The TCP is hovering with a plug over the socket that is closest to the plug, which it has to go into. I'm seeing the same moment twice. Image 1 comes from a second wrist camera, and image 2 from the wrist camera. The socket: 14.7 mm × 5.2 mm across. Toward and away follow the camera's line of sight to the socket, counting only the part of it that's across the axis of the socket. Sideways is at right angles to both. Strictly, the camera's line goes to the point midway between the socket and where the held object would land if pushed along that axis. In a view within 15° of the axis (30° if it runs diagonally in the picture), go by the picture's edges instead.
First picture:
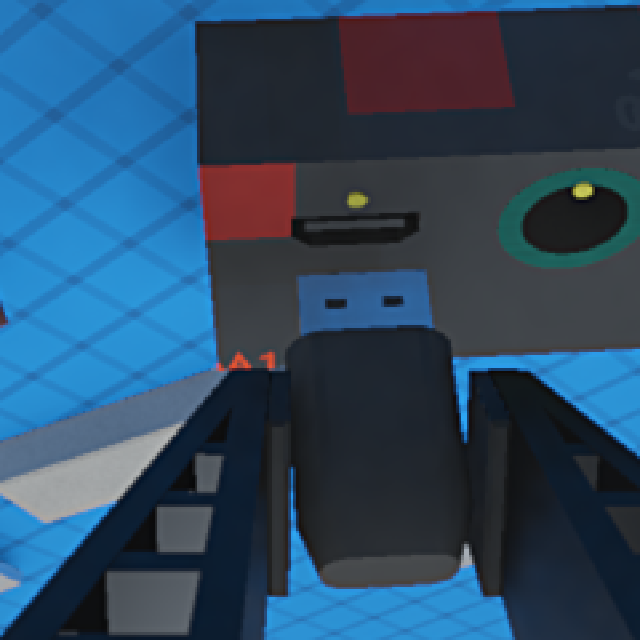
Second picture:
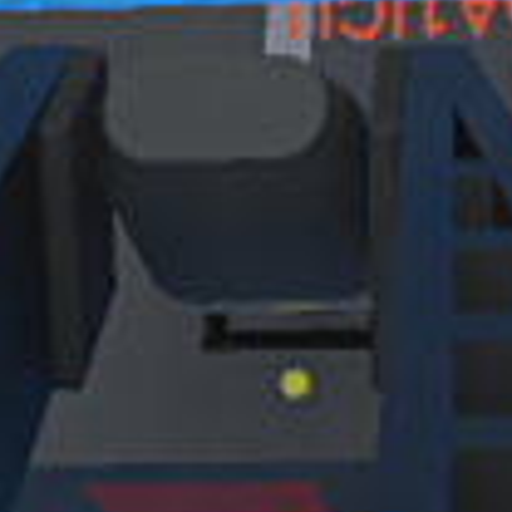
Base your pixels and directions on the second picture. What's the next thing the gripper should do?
It's lined up and straight, so slide it straight in.

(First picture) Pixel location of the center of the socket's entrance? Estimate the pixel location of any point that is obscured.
[355, 230]

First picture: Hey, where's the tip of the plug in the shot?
[360, 283]

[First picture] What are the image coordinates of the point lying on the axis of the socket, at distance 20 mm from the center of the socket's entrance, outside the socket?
[370, 377]

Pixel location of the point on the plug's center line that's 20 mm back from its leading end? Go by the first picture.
[376, 438]

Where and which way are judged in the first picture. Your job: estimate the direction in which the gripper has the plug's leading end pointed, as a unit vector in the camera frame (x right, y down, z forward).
[-0.07, -0.85, 0.52]

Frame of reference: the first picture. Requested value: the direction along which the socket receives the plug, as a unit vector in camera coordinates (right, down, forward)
[-0.07, -0.85, 0.52]

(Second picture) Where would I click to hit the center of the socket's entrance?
[297, 317]

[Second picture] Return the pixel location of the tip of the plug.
[285, 284]

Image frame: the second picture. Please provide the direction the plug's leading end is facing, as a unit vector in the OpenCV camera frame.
[0.06, 0.38, 0.92]

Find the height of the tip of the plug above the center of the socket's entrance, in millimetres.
7.4

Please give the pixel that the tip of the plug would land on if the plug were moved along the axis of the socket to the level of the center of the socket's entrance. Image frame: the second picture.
[297, 313]

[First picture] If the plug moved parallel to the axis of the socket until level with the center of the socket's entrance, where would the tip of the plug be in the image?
[355, 231]
